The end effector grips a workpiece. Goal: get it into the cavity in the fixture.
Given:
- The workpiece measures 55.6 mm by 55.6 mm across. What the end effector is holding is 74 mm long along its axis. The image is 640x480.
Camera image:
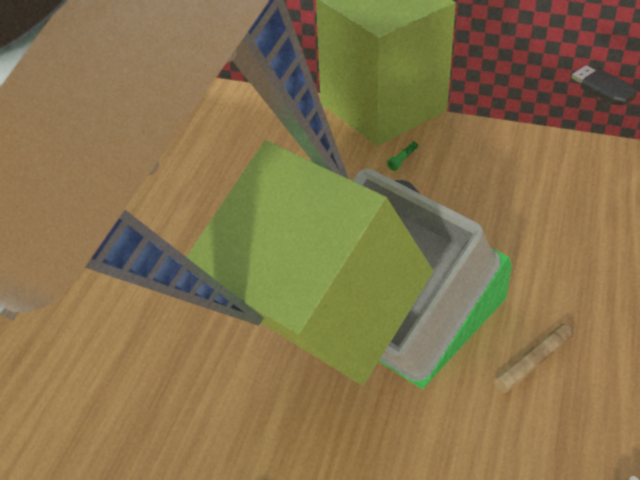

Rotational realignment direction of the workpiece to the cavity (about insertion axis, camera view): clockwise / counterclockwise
clockwise
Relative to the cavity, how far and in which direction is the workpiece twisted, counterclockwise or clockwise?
It's twisted 2.0° counterclockwise.
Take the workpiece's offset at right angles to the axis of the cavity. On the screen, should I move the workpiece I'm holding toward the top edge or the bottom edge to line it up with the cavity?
top
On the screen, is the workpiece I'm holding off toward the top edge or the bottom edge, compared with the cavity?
bottom
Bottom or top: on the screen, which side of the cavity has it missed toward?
bottom
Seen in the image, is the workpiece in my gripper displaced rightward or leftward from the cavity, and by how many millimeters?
Leftward, 14 mm
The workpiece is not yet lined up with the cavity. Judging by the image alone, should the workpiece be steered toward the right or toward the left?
Toward the right
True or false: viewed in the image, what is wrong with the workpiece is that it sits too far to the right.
False
